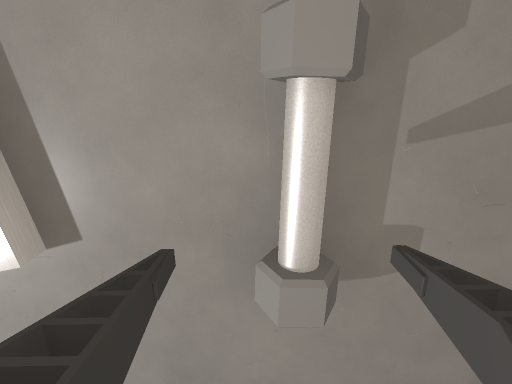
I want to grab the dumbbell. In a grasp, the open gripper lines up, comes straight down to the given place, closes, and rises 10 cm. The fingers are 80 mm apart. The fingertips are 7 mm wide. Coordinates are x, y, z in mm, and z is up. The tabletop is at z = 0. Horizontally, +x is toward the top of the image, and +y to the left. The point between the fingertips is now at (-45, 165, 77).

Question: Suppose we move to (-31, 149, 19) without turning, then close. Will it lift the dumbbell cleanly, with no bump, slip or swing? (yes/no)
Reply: yes

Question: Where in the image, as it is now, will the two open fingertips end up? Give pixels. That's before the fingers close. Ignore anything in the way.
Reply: (230, 181) and (376, 178)
